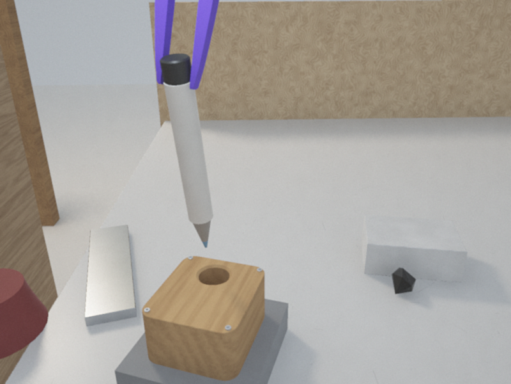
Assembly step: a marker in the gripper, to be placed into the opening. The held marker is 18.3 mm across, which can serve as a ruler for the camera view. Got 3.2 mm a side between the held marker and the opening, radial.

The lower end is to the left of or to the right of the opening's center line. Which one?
Left
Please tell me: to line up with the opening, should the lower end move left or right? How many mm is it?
5.1 mm right
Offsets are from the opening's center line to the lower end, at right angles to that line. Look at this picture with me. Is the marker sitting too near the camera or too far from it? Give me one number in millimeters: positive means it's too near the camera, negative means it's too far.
-3.8 mm
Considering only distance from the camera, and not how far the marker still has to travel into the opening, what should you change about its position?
Move it closer to the camera
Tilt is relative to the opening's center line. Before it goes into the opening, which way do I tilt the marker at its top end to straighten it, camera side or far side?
Far side
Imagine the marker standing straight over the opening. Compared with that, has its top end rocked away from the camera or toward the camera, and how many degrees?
Toward the camera, 8 degrees.
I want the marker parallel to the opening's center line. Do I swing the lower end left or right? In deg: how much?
5° left
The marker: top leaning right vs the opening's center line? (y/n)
No
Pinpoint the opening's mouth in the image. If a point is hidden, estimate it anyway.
[214, 274]
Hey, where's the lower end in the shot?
[206, 247]
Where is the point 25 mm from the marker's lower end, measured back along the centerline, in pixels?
[201, 221]
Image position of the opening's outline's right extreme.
[229, 273]
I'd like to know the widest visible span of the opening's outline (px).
31
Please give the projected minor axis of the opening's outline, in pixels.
18
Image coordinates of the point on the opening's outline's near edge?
[214, 283]
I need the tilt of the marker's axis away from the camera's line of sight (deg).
51
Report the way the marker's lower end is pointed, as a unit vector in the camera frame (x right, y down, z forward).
[0.07, 0.84, 0.54]
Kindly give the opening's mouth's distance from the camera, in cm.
35.8 cm
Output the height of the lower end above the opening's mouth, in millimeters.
23.1
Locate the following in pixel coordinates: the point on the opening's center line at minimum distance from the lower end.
[212, 249]
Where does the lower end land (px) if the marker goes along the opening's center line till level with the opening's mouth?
[207, 272]
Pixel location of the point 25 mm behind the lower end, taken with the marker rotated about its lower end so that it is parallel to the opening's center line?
[204, 218]
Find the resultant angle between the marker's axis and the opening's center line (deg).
9
